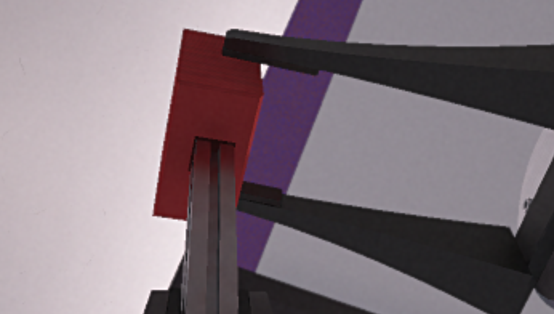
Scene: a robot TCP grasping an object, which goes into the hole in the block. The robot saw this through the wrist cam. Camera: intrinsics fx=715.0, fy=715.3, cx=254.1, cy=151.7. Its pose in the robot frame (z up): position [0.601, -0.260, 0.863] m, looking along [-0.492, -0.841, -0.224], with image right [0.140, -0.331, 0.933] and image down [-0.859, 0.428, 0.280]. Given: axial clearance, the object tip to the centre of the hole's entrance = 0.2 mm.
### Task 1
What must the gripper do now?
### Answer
It's lined up and straight, so slide it straight in.
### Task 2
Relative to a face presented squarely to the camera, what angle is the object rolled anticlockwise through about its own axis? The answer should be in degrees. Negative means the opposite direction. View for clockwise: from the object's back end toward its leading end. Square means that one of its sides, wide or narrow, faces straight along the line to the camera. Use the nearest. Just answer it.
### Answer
-9
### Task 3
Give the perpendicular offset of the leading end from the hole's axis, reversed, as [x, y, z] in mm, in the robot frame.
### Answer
[0.3, 0.1, -0.1]
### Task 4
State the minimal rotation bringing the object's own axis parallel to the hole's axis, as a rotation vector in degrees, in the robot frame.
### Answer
[0, 0, -1]
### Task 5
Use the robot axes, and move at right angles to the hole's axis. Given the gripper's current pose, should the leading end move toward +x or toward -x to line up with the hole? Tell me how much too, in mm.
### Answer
0.3 mm +x
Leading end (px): (212, 158)
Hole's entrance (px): (211, 157)
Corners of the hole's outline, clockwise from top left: (194, 135), (235, 142), (227, 177), (187, 171)
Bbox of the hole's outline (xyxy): [187, 135, 235, 177]
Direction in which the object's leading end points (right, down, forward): [-0.04, -0.51, 0.86]
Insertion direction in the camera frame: [-0.04, -0.50, 0.86]
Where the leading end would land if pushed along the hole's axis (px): (212, 158)
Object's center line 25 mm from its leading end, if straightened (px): (210, 212)
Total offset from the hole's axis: 0.4 mm
